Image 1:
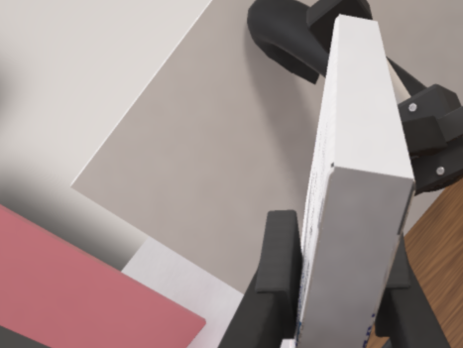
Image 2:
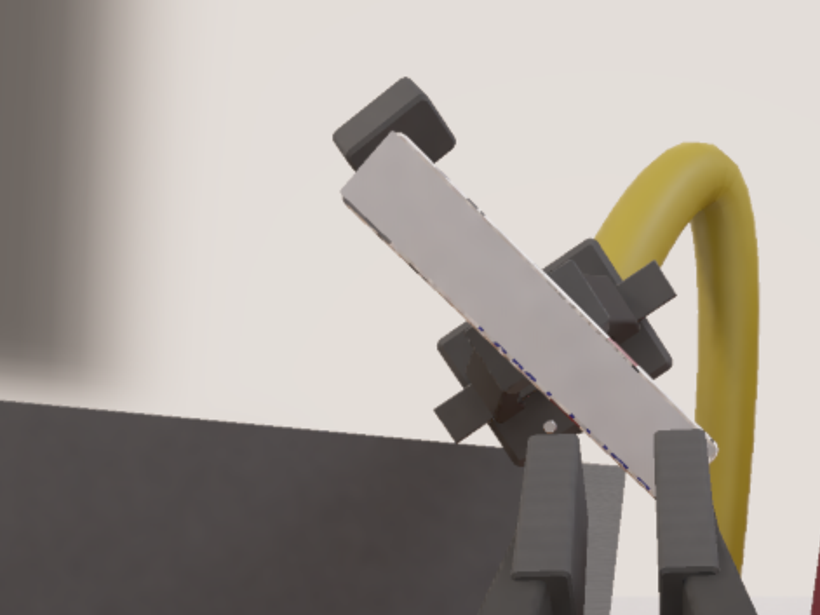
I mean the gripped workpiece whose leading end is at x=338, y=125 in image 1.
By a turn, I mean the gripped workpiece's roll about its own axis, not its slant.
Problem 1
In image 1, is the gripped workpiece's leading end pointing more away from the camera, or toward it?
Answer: Away
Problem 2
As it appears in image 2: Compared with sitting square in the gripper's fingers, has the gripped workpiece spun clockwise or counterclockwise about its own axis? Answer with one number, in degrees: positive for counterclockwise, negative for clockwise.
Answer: 13
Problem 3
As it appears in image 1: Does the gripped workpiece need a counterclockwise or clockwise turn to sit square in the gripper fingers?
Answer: Counterclockwise
